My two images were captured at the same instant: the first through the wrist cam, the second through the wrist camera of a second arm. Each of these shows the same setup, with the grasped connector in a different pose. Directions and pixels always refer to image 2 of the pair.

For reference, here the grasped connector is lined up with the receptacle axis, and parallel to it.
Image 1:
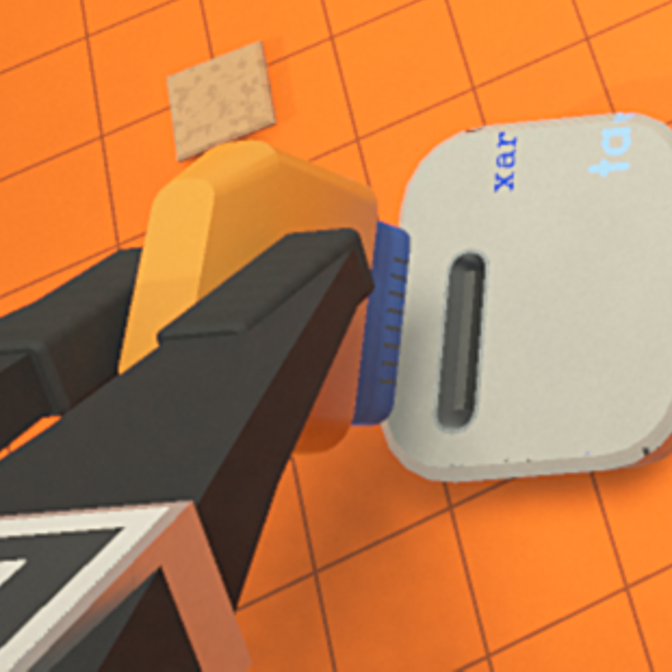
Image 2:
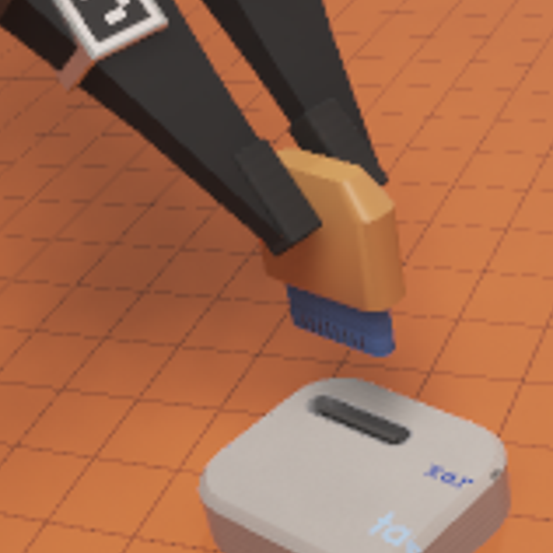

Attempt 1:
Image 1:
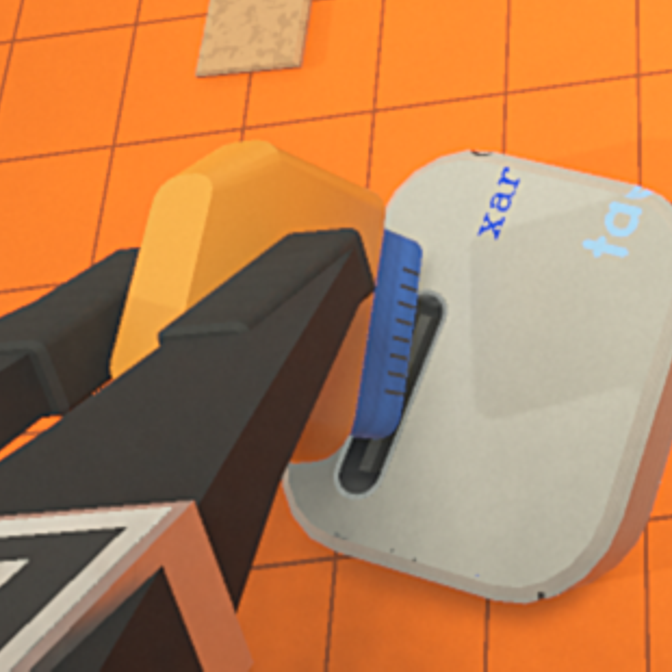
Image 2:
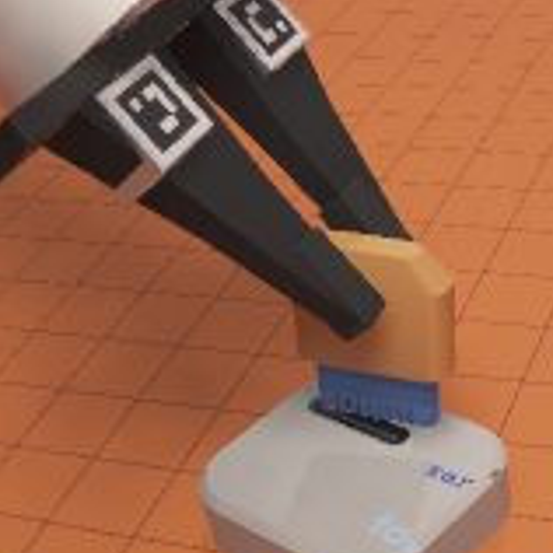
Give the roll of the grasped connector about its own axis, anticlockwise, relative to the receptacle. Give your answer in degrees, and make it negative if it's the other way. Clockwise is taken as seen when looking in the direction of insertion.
18
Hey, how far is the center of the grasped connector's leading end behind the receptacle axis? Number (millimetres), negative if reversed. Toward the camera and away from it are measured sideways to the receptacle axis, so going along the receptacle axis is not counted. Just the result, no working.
-5.1
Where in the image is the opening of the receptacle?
(358, 419)
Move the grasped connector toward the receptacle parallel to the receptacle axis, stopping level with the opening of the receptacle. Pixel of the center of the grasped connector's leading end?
(382, 431)
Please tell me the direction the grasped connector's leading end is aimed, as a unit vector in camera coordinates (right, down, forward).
[-0.03, 0.84, 0.55]

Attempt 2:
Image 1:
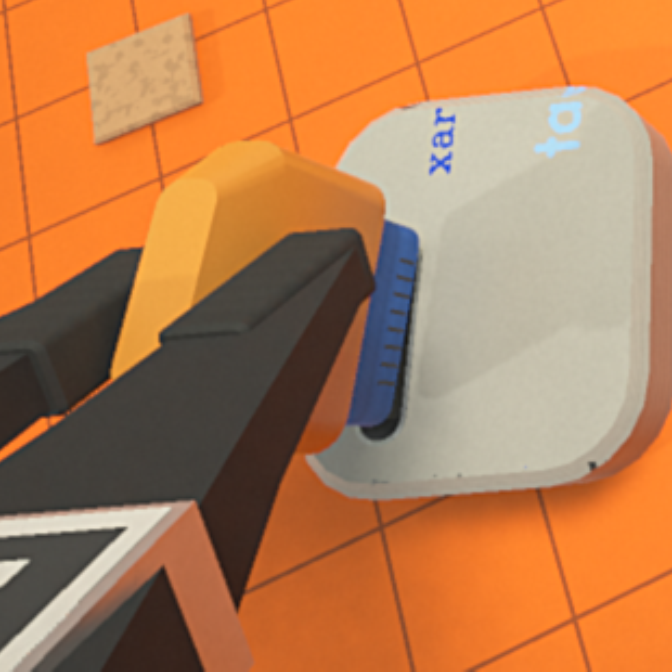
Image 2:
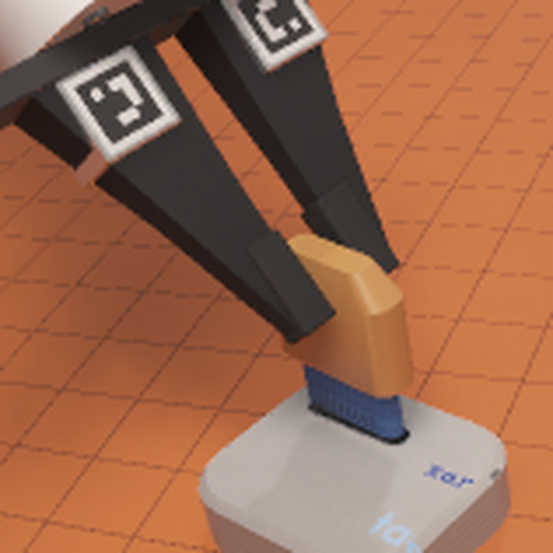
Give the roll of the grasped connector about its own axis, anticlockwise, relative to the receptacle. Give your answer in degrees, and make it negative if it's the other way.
-4
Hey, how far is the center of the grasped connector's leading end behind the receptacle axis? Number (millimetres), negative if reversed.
-2.1
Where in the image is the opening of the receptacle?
(358, 419)
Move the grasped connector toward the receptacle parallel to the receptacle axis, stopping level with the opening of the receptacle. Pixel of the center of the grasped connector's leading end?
(358, 426)
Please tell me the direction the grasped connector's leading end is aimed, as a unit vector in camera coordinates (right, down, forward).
[0.05, 0.81, 0.58]

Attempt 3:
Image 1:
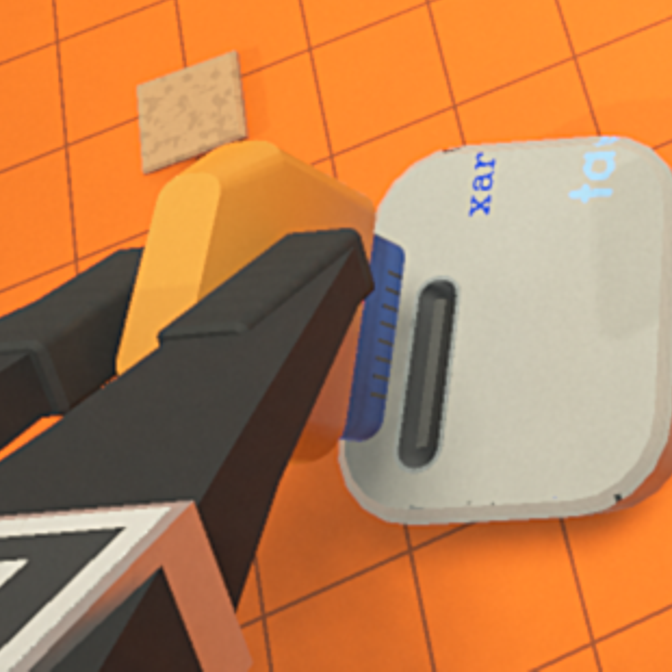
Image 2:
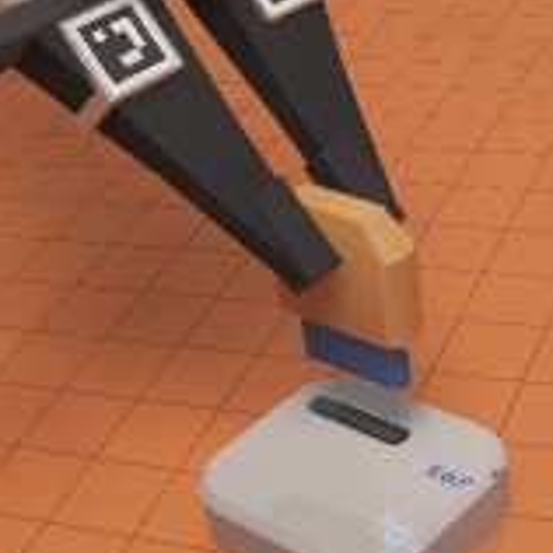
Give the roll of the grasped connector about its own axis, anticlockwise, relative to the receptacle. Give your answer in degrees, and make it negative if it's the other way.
2
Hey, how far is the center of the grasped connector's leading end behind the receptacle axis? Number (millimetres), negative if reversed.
-2.0
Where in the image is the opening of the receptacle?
(358, 419)
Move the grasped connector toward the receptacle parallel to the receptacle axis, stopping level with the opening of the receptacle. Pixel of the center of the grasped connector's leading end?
(367, 424)
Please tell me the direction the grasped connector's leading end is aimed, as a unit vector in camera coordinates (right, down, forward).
[0.02, 0.79, 0.61]

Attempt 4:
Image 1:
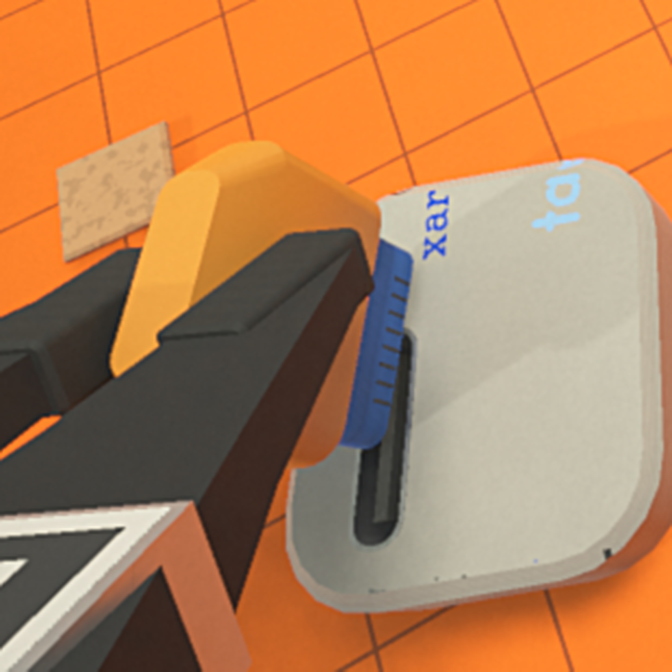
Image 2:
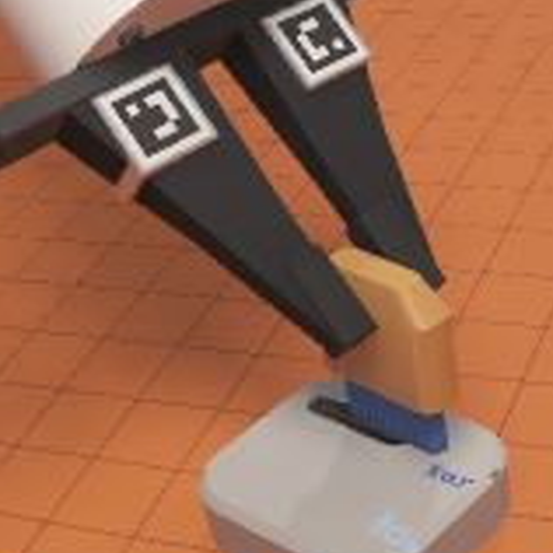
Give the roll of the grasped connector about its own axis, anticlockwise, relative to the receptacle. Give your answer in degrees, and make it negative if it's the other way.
-5
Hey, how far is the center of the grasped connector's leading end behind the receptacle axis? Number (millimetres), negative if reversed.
-7.3
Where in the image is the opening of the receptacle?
(358, 419)
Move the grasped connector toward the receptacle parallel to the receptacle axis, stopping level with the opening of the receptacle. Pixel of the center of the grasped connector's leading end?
(399, 435)
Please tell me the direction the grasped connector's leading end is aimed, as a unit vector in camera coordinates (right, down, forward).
[0.05, 0.82, 0.58]

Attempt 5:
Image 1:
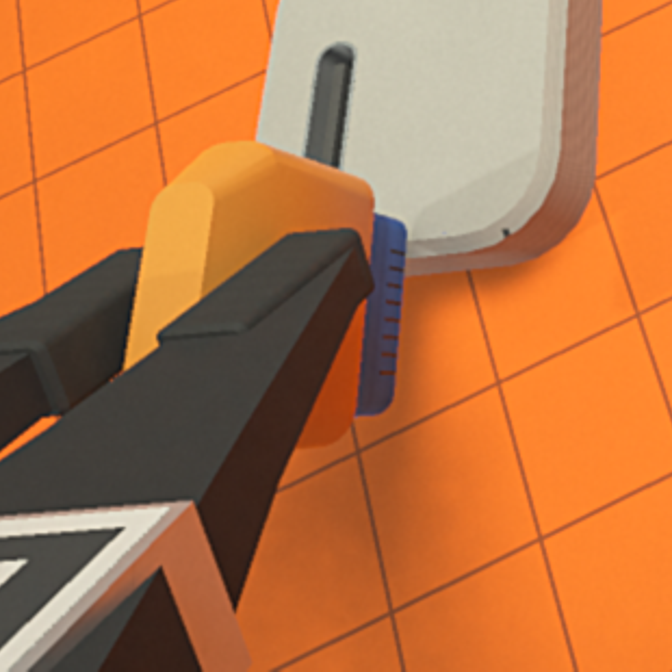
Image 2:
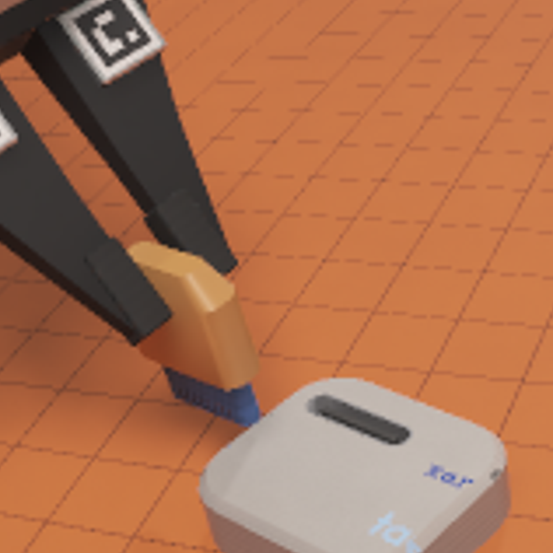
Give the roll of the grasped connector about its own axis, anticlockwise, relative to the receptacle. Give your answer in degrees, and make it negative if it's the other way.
0
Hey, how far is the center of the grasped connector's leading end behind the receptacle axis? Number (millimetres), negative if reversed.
12.7
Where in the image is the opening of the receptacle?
(358, 419)
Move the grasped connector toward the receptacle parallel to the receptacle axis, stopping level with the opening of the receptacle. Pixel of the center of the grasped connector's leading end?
(218, 411)
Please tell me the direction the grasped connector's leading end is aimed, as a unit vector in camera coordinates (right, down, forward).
[0.13, 0.78, 0.62]
